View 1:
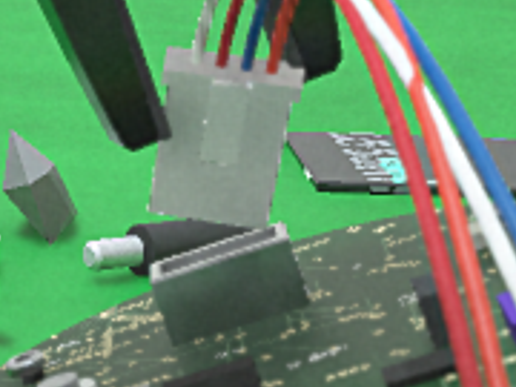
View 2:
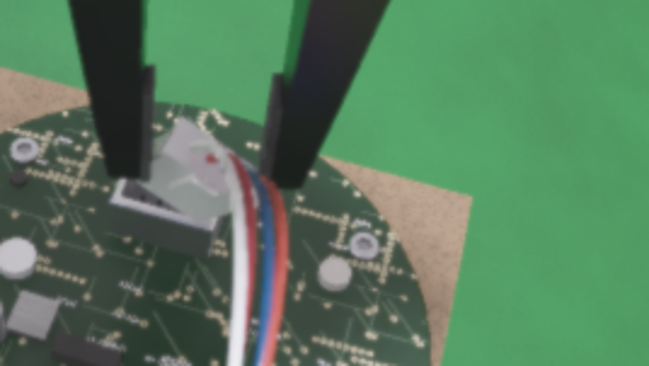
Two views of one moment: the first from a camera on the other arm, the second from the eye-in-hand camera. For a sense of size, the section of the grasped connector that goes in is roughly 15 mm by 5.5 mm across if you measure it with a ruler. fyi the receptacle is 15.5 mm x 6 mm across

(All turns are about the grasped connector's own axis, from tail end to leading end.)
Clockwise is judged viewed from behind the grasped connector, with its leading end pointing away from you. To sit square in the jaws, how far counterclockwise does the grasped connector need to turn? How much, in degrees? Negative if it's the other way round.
27
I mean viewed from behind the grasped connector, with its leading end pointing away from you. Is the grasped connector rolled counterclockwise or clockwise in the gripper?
Clockwise
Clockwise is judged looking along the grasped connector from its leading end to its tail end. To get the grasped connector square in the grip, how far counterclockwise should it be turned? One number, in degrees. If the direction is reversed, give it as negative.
-27
